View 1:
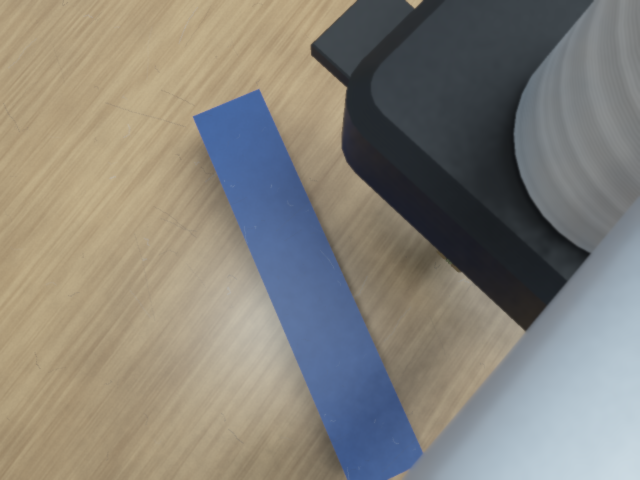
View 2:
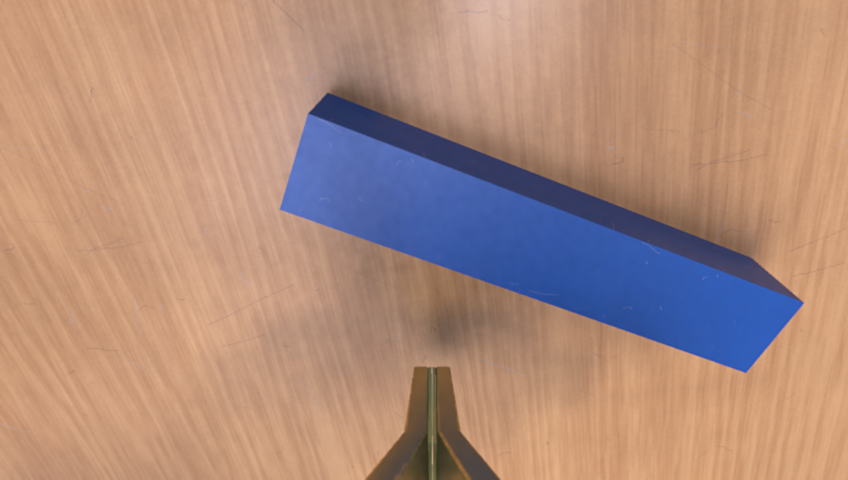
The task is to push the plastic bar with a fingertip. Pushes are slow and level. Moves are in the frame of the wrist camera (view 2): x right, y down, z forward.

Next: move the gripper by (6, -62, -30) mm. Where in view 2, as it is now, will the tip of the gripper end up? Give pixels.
(455, 187)

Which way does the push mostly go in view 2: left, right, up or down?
up

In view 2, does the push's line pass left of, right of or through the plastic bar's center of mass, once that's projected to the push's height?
Left of it

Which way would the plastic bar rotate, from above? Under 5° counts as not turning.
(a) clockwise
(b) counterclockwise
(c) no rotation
a

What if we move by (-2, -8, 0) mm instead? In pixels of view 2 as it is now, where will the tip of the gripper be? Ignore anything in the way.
(425, 365)

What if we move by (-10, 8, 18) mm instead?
(402, 399)

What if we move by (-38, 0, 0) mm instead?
(311, 391)
